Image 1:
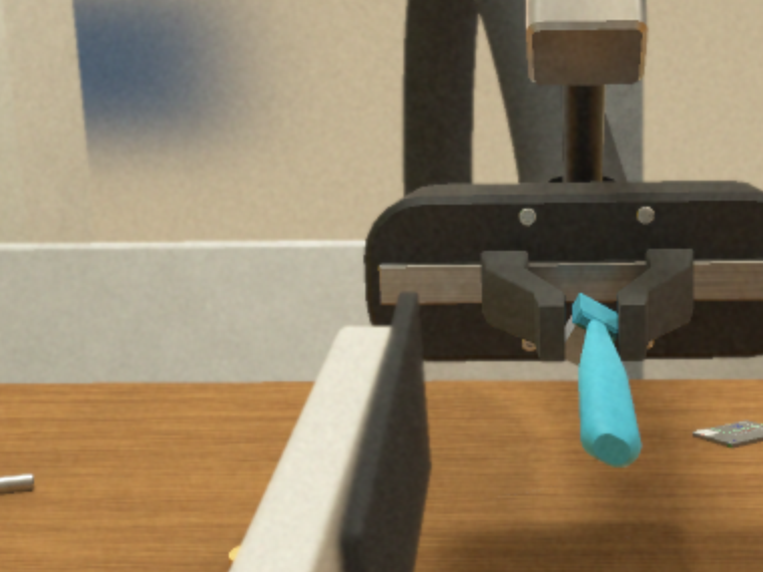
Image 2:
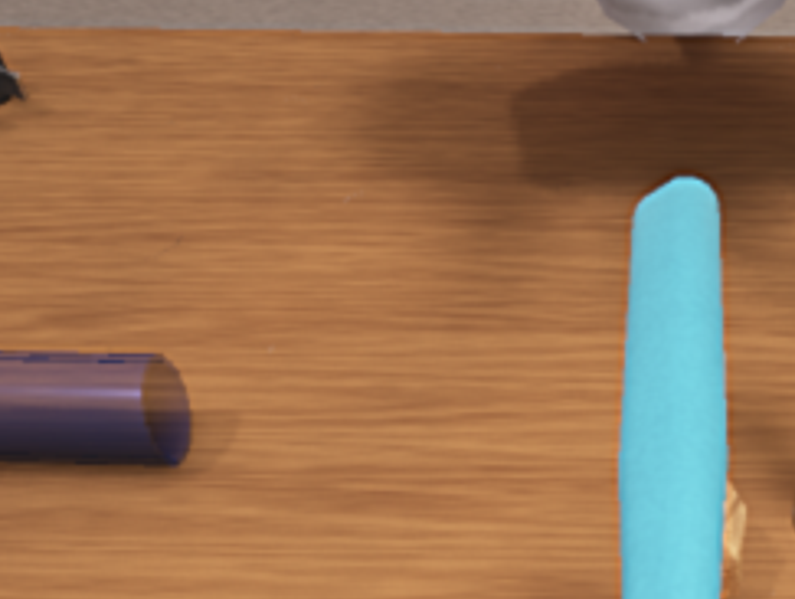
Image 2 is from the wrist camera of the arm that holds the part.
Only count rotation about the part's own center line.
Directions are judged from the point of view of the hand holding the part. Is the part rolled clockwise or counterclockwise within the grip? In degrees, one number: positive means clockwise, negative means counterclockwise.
-30.1
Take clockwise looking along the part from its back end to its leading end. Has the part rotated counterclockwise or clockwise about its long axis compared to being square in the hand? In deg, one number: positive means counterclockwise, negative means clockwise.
30.1
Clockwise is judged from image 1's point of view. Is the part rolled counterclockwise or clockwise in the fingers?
clockwise
